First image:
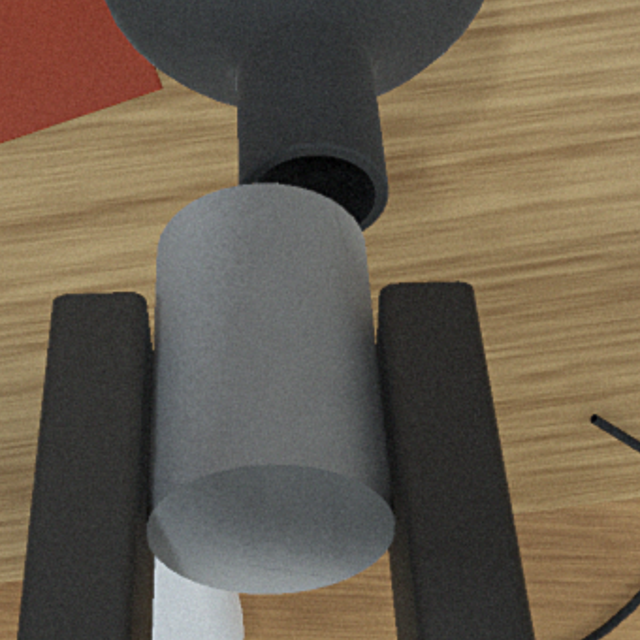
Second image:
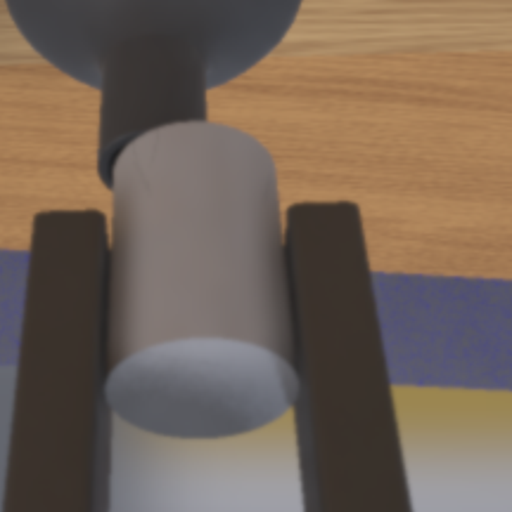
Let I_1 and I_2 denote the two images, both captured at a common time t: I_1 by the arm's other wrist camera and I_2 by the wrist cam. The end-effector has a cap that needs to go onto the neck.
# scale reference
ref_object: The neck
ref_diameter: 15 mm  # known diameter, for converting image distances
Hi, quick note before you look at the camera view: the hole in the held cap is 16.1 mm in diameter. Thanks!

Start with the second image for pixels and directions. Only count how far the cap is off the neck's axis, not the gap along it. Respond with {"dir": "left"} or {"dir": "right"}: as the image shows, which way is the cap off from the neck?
{"dir": "right"}
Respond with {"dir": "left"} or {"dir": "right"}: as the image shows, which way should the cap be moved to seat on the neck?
{"dir": "left"}
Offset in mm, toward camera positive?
3.4 mm
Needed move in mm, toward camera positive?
-3.4 mm
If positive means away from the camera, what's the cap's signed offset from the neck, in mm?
-3.4 mm
